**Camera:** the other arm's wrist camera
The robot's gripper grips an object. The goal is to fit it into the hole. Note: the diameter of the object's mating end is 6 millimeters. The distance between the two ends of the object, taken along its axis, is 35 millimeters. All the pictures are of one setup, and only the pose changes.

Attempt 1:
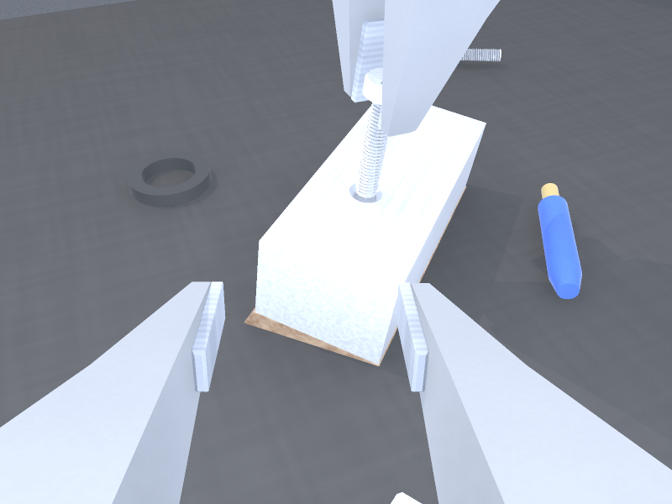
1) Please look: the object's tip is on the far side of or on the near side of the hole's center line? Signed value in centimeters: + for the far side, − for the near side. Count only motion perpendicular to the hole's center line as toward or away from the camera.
0.0
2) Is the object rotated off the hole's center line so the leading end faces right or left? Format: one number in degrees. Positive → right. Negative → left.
0
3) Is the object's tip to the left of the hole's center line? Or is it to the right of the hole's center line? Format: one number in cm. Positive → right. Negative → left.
0.0
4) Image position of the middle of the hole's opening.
[365, 192]
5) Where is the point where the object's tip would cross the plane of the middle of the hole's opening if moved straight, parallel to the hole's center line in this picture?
[365, 192]
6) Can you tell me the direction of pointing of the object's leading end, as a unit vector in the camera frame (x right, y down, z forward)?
[-0.12, 0.72, 0.68]
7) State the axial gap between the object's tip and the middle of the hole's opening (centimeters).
0.0

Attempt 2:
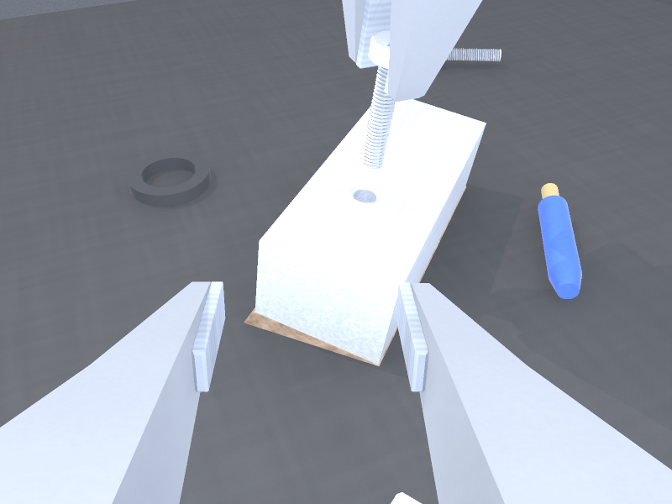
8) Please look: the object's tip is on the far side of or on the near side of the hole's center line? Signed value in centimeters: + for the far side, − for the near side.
0.0
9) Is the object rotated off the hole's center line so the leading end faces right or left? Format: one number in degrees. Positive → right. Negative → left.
0
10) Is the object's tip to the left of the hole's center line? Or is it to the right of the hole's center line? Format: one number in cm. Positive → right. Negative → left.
0.0
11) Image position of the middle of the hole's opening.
[365, 192]
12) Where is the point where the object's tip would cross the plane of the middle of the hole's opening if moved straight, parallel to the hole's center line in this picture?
[365, 192]
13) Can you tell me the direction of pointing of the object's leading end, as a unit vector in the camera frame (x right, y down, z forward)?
[-0.12, 0.72, 0.68]
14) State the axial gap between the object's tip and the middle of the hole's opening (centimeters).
1.0

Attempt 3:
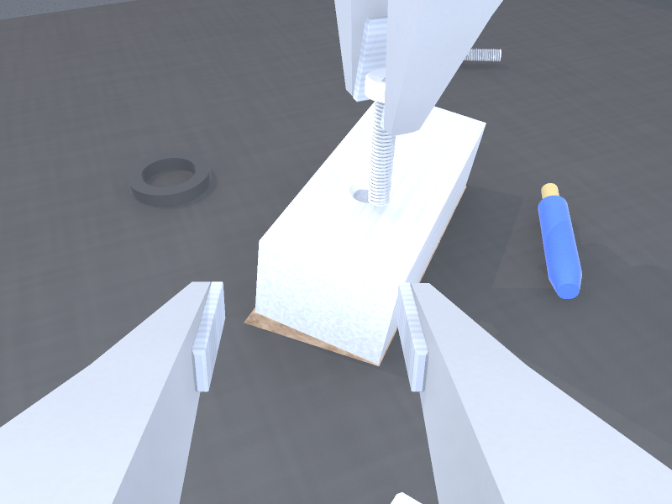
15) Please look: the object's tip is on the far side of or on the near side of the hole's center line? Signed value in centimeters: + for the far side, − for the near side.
-0.5
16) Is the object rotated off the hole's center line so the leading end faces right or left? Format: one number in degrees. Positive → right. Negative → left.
6
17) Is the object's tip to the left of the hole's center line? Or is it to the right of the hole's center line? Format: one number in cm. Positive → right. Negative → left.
0.4
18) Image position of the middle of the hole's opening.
[365, 192]
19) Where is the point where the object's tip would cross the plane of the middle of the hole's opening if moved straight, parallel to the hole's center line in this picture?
[377, 206]
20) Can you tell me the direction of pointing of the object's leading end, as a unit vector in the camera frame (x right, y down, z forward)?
[-0.03, 0.80, 0.60]
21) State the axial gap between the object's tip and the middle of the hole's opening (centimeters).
0.2

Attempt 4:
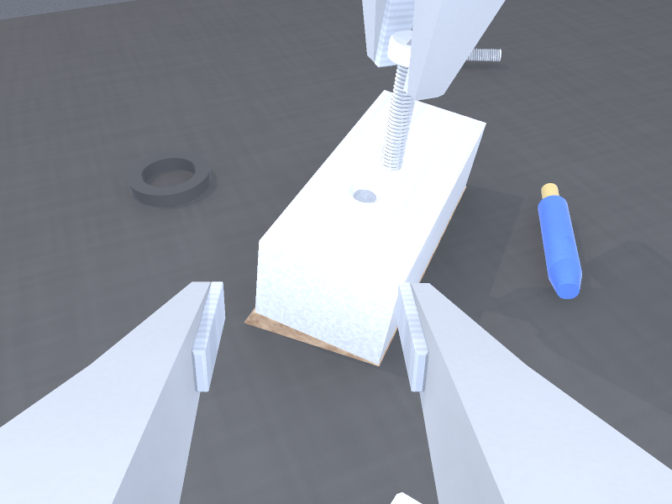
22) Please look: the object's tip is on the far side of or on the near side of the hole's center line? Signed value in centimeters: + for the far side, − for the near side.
0.0
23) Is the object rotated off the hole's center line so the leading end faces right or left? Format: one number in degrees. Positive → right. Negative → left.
2
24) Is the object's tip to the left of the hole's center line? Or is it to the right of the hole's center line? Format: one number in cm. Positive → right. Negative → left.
0.5
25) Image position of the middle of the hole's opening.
[365, 192]
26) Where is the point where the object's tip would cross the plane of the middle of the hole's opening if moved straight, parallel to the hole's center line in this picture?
[384, 196]
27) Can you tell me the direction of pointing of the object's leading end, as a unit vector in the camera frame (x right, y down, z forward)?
[-0.10, 0.75, 0.65]
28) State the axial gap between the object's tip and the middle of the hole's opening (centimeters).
1.0

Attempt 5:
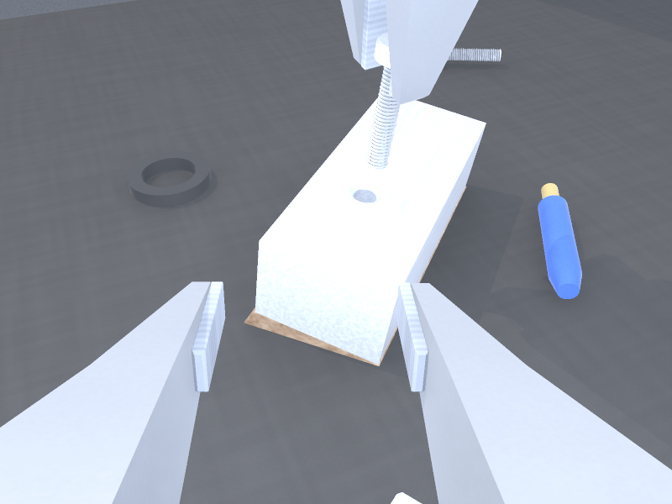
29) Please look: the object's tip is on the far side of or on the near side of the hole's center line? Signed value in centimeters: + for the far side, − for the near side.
0.1
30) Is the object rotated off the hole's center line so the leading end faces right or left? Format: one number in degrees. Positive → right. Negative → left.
0
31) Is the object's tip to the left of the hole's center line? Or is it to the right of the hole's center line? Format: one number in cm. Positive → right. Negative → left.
0.1
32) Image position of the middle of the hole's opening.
[365, 192]
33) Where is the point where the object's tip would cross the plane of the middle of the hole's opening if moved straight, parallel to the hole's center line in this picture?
[370, 191]
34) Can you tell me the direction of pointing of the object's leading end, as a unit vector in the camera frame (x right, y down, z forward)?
[-0.12, 0.72, 0.68]
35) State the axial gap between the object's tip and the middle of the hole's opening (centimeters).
0.9

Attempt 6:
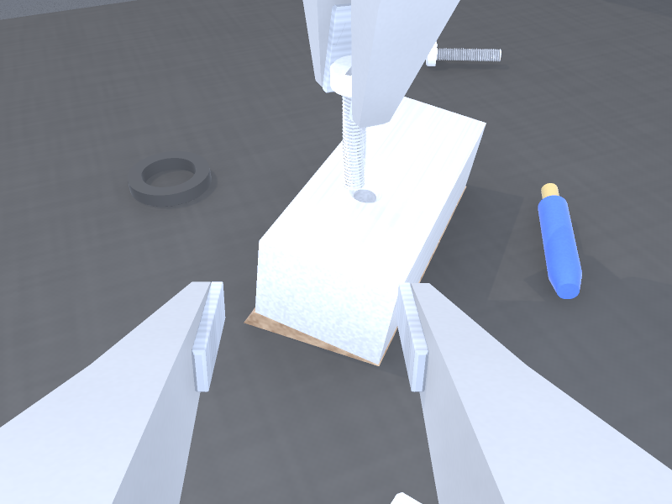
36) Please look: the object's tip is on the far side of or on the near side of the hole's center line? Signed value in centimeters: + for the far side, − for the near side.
-0.5
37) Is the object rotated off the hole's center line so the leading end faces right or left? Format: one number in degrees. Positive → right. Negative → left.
7
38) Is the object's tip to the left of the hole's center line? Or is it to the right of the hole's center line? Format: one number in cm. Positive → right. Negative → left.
-0.4
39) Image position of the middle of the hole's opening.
[365, 192]
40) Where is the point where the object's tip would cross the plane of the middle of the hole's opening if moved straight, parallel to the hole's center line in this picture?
[351, 200]
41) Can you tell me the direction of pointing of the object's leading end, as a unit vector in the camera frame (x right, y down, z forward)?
[0.02, 0.68, 0.73]
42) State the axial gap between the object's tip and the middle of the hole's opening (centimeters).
0.6

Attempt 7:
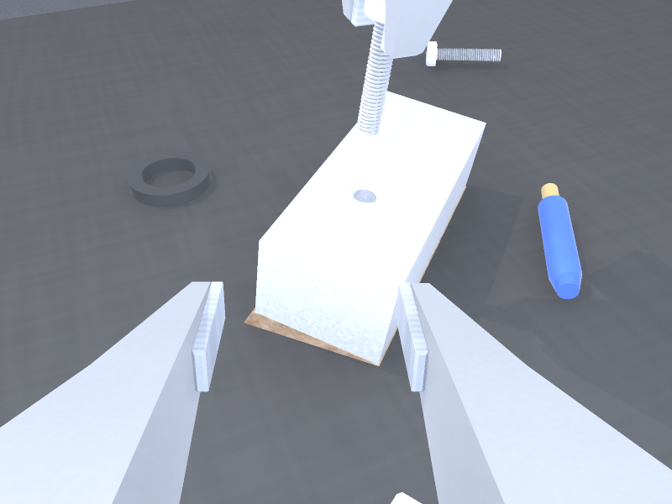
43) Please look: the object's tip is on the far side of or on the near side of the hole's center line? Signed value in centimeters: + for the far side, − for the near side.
-0.1
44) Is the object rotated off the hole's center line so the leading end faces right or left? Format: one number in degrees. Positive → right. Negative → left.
0
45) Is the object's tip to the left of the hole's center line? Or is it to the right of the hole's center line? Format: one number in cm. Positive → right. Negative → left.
-0.3
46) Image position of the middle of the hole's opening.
[365, 192]
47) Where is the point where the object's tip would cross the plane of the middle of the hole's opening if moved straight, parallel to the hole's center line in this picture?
[356, 192]
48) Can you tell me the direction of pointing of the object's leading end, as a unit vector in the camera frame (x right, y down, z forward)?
[-0.12, 0.72, 0.68]
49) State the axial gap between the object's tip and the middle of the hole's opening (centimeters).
2.0

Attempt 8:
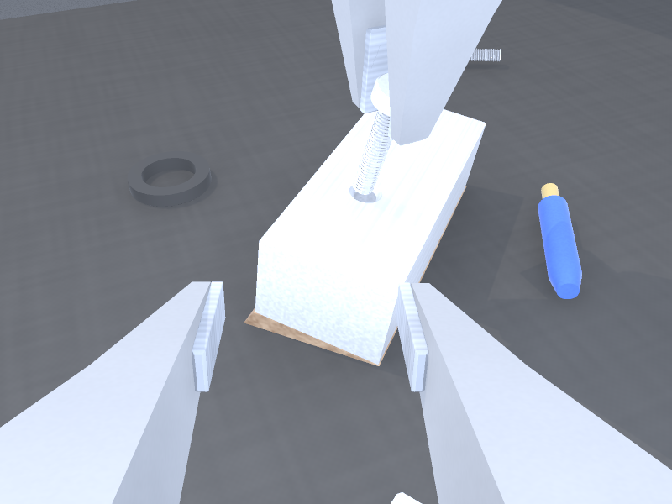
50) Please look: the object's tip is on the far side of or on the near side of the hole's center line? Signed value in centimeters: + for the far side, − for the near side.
-0.1
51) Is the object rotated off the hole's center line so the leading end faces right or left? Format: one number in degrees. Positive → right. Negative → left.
-7
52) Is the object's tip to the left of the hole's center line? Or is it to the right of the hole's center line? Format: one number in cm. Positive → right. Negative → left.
-0.1
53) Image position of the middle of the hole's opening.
[365, 192]
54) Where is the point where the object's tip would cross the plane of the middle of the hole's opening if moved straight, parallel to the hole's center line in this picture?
[361, 193]
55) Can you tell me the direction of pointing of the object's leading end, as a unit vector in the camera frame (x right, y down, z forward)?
[-0.20, 0.59, 0.78]
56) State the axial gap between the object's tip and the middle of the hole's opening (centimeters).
0.2
